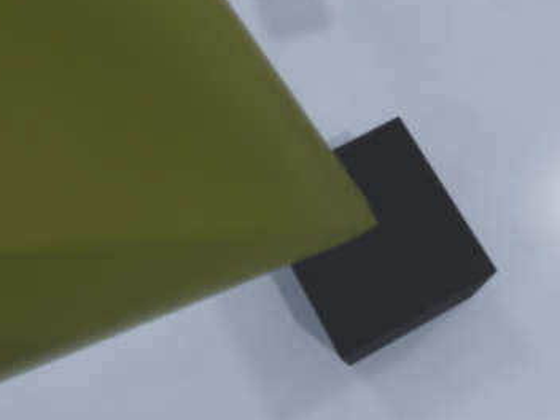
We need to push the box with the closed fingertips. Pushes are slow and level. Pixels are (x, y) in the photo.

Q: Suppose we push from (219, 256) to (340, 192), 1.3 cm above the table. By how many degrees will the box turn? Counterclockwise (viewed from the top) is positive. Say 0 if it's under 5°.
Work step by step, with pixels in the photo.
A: In the photo, it goes mostly right.
The center of mass is at (372, 250). Projected to the push's height, it's at (373, 257).
The push's line passes above the center of mass.
Pushing right, above the center of mass, turns it clockwise.
Answer: -33
